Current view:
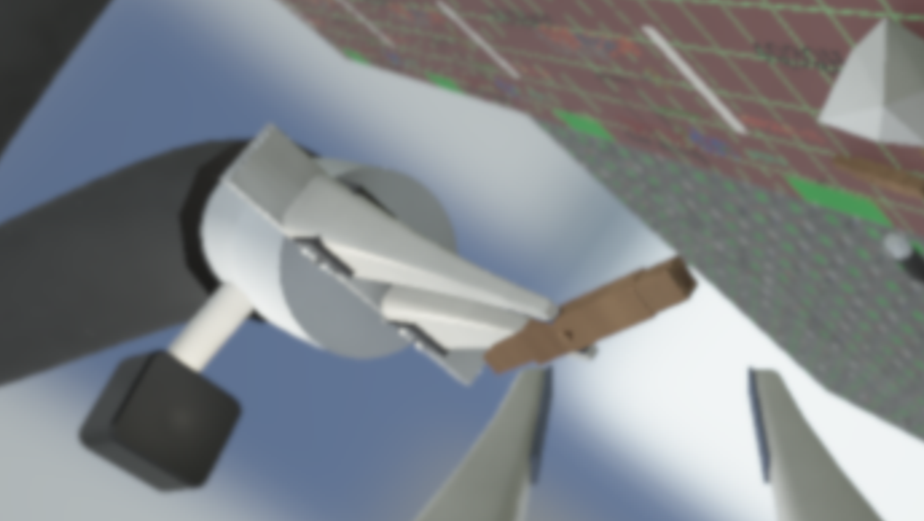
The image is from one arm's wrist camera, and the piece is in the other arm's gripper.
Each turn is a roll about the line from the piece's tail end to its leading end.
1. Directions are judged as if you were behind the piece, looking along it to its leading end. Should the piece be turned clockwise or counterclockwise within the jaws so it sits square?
clockwise
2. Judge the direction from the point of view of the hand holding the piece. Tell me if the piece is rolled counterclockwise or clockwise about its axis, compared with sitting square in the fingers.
counterclockwise
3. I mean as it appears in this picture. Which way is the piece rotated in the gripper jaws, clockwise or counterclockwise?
clockwise
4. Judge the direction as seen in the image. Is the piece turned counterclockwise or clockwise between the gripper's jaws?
clockwise
